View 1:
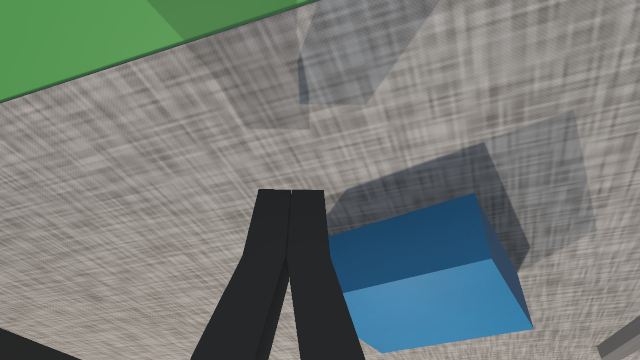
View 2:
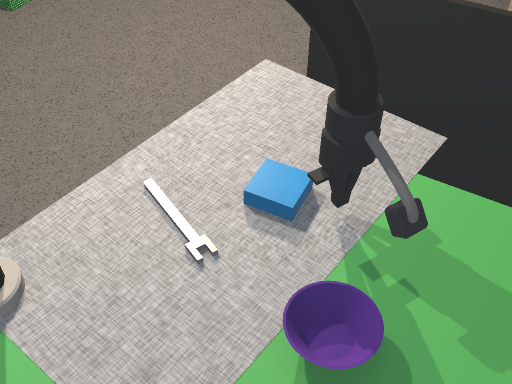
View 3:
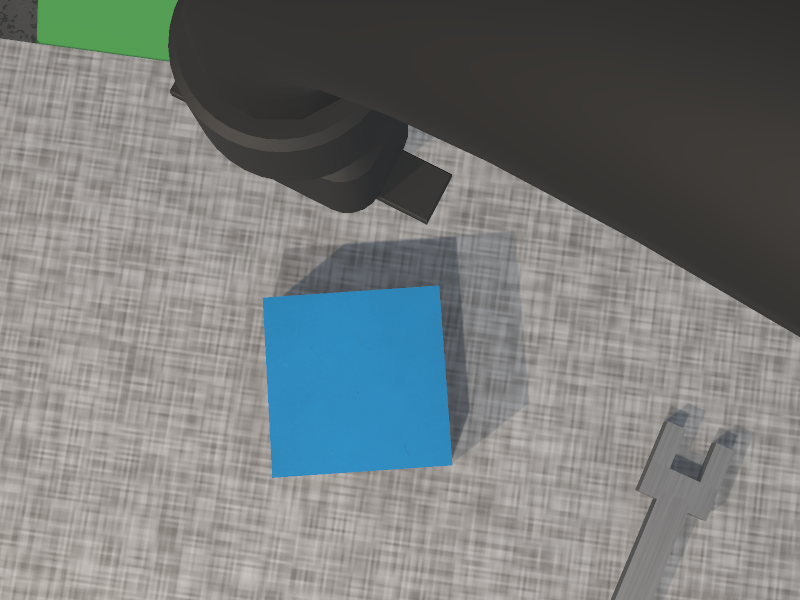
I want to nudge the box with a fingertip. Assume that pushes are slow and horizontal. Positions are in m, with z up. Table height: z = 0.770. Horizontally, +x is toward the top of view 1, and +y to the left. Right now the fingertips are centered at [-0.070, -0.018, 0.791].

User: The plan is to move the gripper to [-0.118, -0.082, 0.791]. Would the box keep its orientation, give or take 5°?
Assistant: No

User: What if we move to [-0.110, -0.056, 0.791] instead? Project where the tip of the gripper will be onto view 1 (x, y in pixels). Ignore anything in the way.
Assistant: [394, 264]

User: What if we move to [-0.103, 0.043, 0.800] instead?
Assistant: [131, 273]
